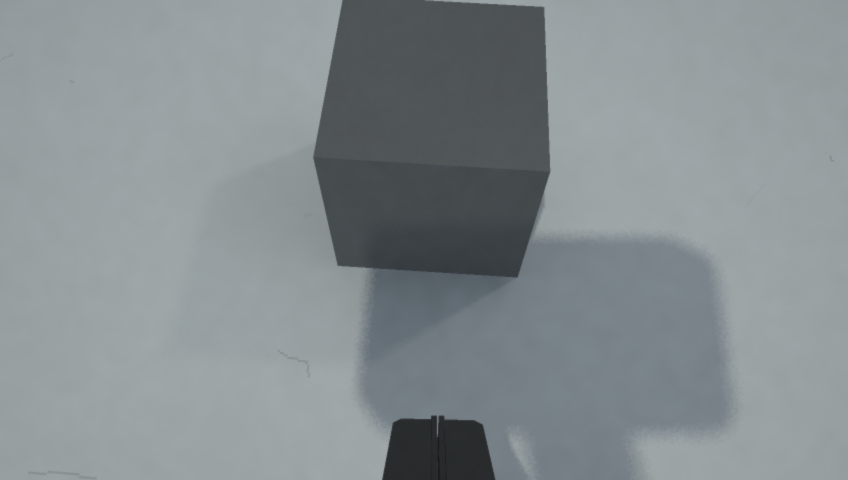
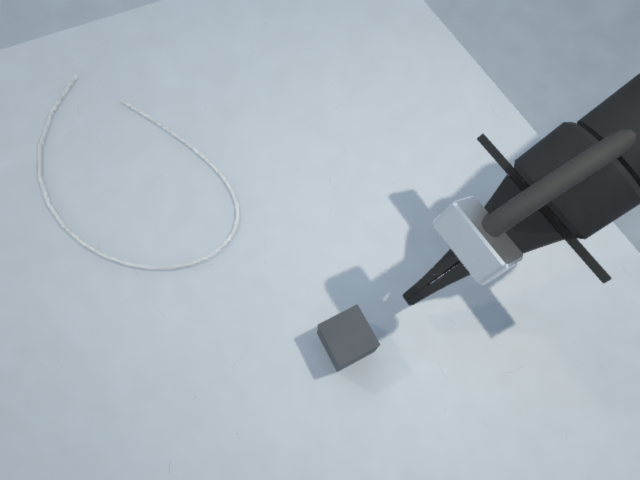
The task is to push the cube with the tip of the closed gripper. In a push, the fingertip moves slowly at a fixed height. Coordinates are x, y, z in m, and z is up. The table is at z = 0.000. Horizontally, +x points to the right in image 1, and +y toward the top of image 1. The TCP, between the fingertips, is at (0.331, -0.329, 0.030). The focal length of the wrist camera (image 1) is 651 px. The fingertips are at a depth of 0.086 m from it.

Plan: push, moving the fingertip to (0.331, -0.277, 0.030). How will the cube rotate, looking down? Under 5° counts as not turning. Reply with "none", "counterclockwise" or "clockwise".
none

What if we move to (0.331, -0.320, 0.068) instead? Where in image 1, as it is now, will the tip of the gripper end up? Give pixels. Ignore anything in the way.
(448, 237)

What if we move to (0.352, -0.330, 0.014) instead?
(571, 471)
